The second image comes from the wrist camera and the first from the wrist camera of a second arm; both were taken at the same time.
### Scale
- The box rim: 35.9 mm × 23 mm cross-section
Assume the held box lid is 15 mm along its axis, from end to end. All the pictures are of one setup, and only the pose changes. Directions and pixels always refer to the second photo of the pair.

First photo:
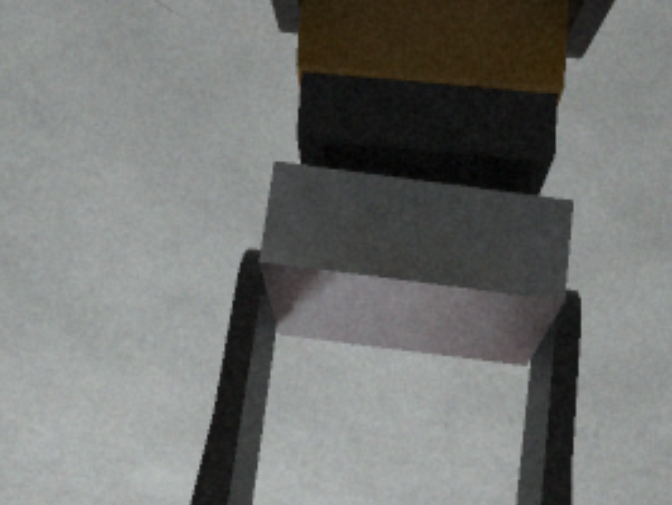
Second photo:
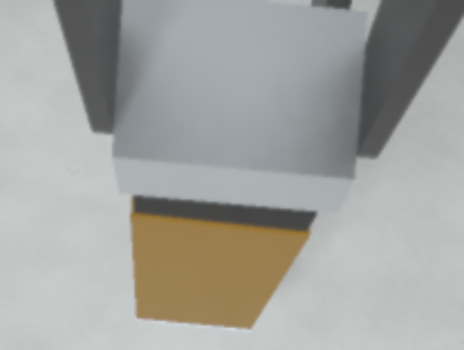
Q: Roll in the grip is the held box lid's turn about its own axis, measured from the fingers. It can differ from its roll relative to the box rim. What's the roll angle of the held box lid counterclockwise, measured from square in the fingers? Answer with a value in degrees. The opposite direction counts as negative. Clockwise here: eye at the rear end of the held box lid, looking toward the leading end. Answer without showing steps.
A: 0
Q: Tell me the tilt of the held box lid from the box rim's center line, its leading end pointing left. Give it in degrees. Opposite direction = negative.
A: -3
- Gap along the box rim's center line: 7 mm

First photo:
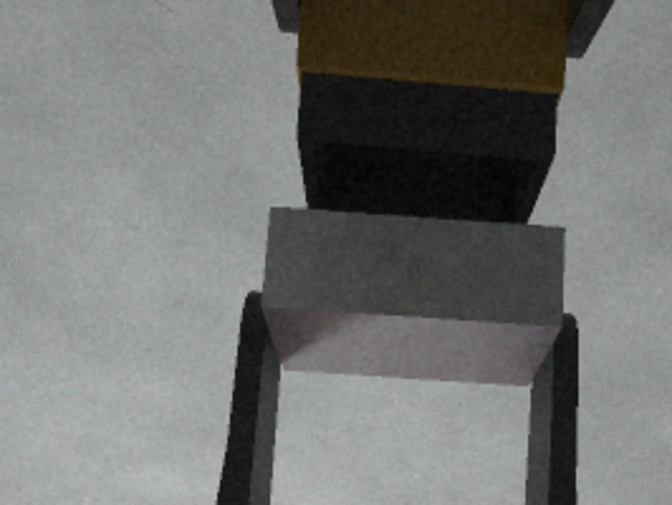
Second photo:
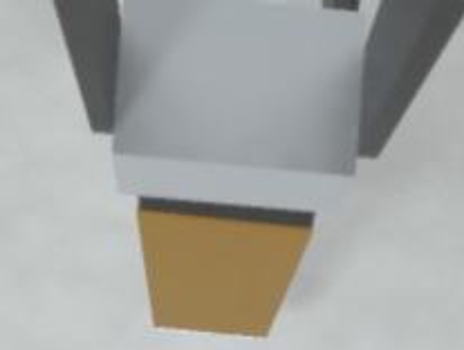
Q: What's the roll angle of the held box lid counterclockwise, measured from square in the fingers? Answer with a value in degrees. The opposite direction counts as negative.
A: 0
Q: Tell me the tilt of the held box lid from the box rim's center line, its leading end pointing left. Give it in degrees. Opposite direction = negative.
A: 0
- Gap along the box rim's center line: 10 mm

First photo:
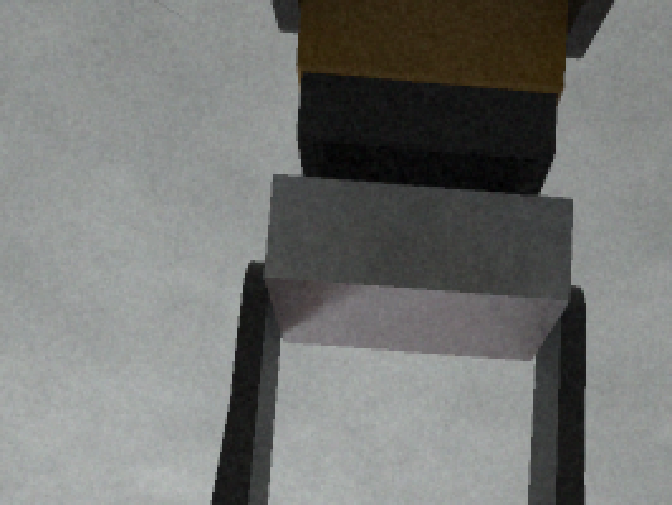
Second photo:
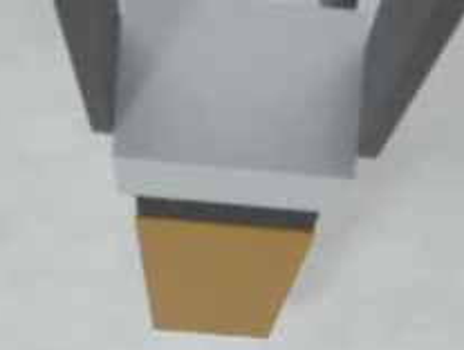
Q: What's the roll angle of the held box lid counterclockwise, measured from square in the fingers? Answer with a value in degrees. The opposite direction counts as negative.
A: 0
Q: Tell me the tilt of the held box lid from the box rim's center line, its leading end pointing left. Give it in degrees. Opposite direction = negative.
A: 0
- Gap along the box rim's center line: 7 mm

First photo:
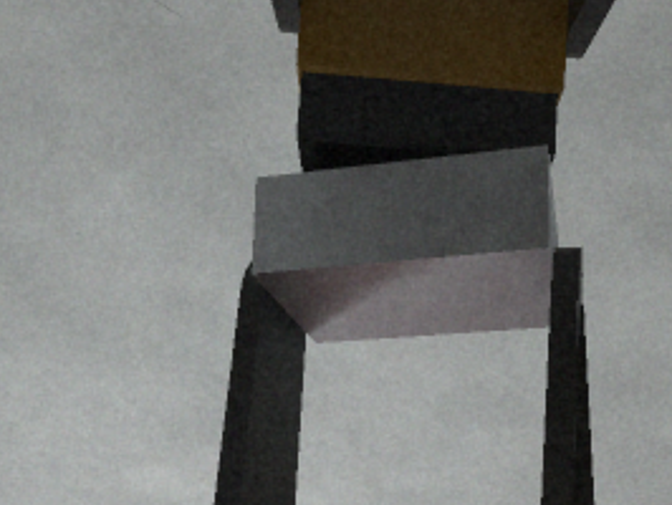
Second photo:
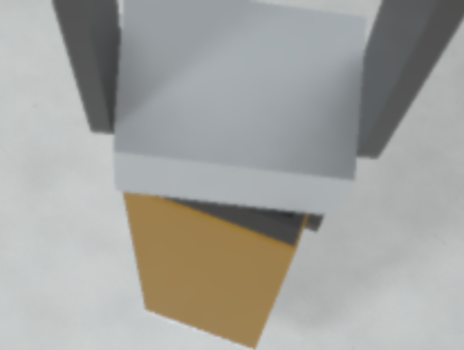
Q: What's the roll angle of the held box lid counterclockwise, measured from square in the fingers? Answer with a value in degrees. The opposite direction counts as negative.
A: 0
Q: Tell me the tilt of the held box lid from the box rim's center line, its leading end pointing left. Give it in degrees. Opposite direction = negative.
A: 3
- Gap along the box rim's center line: 4 mm
